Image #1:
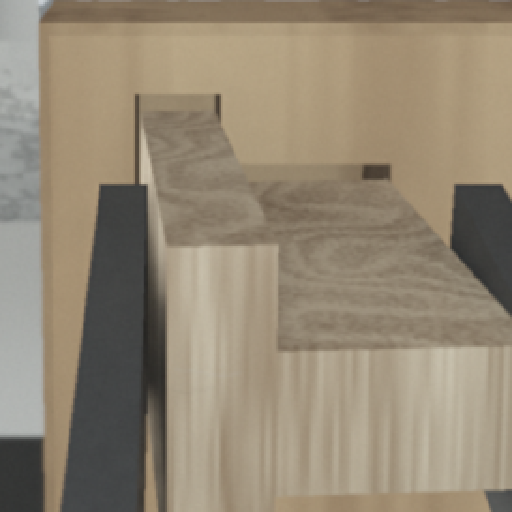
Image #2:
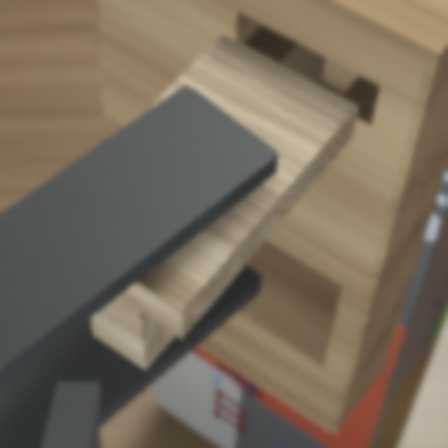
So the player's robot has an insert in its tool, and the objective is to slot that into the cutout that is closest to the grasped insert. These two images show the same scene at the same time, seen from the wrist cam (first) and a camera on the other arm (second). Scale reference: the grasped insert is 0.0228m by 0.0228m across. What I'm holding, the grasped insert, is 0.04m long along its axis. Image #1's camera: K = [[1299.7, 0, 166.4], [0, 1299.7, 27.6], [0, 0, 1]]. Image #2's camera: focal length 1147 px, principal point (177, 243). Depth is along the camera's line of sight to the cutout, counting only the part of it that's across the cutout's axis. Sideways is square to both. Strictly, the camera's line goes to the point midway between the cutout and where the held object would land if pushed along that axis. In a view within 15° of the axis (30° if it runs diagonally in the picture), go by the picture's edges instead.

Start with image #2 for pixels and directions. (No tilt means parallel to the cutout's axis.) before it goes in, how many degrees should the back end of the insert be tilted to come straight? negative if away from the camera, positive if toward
+3.1°
